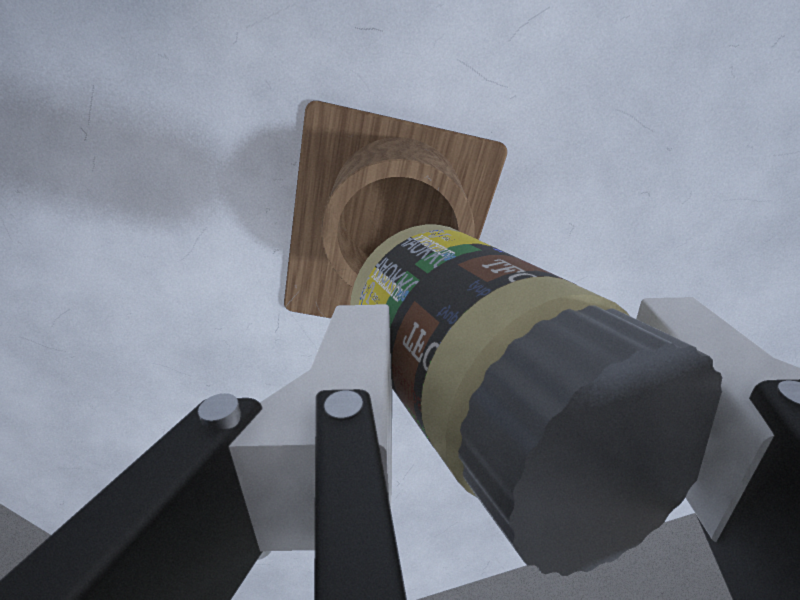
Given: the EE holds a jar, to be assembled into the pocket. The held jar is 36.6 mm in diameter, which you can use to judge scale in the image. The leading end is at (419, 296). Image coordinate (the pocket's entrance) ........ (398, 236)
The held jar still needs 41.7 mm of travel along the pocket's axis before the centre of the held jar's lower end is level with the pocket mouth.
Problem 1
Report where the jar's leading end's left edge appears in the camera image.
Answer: (356, 310)
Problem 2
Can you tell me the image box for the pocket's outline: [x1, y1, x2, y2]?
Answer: [337, 177, 458, 288]
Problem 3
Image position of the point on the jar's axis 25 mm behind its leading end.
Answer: (472, 340)
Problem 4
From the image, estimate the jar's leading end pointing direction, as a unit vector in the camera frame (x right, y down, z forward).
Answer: [-0.37, -0.33, 0.87]
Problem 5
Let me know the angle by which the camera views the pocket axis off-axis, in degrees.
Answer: 23
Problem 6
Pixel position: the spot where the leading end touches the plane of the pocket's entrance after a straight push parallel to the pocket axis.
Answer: (413, 230)
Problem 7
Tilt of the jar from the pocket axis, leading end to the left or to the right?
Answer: Left
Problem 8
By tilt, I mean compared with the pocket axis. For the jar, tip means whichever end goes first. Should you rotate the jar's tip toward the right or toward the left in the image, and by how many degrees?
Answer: Toward the right, 22°
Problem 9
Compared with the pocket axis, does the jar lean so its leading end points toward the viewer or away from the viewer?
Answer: Away
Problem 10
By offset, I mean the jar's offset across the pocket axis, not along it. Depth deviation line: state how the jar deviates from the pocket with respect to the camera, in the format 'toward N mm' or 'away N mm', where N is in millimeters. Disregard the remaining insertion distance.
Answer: toward 1.8 mm
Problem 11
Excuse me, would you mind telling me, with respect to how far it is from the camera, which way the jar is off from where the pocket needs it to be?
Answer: Too near the camera
